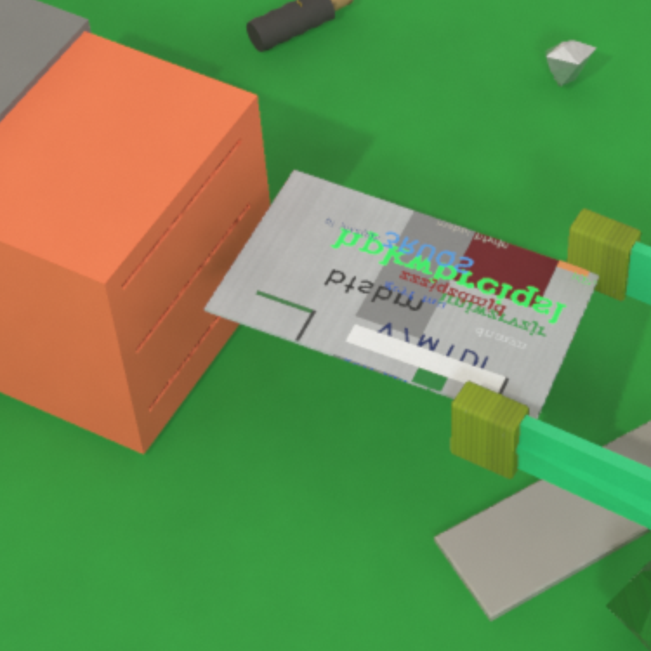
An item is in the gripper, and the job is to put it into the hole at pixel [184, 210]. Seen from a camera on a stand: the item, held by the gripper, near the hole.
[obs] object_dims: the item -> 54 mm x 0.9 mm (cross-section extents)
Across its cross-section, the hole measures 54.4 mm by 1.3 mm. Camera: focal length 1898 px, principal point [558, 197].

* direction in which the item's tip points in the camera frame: [-0.94, -0.32, 0.12]

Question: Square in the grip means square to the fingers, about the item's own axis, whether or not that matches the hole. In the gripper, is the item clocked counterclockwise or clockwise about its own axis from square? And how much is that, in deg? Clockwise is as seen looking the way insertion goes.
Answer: clockwise, 5°
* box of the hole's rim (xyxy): [125, 140, 239, 285]
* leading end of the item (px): [250, 237]

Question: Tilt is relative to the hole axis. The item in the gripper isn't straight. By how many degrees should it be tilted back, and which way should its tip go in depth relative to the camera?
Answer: 7°, tip away from the camera

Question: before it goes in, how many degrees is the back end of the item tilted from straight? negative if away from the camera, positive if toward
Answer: -7°
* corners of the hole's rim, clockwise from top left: [238, 140], [239, 144], [126, 285], [125, 282]
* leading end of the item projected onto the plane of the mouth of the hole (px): [203, 218]
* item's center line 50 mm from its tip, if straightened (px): [425, 306]

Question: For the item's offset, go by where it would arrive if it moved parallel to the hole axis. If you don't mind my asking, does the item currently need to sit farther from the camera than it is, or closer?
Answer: closer

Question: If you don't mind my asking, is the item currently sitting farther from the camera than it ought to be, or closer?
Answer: farther
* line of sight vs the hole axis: 65°

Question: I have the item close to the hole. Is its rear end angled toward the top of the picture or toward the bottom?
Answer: Top
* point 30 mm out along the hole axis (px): [288, 251]
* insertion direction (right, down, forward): [-0.91, -0.34, 0.25]
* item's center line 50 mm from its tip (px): [433, 301]

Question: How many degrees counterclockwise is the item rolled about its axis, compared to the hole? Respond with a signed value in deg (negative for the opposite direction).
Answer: -6

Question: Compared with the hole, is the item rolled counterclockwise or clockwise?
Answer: clockwise
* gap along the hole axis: 14.0 mm
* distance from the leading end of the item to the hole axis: 12.2 mm
